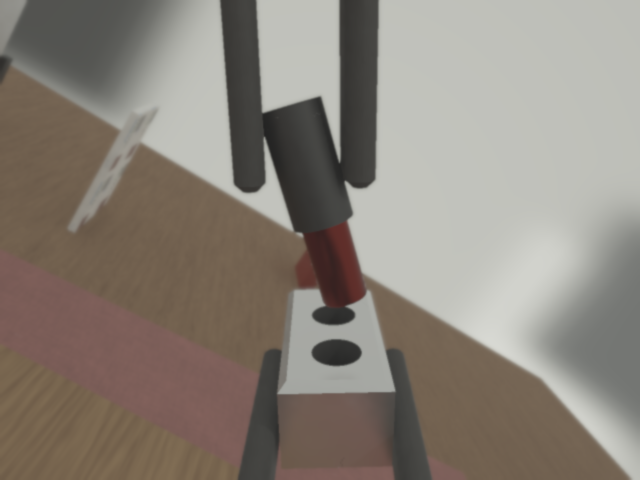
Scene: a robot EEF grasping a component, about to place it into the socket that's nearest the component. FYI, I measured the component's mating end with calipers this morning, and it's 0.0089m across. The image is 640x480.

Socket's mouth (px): (336, 352)
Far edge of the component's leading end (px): (345, 289)
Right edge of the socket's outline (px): (361, 352)
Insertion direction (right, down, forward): [0.02, 0.94, 0.33]
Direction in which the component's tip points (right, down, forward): [0.27, 0.93, 0.25]
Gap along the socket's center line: 11.7 mm
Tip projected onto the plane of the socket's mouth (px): (345, 350)
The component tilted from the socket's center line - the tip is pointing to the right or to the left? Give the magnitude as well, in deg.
Right, 15°
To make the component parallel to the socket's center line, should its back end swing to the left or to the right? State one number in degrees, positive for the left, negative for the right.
-15
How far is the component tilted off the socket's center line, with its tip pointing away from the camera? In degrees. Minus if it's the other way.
-3
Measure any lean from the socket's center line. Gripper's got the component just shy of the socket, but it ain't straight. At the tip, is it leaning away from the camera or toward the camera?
Toward
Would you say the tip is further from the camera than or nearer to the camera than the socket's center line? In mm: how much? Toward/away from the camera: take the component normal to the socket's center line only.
Further, 0.6 mm
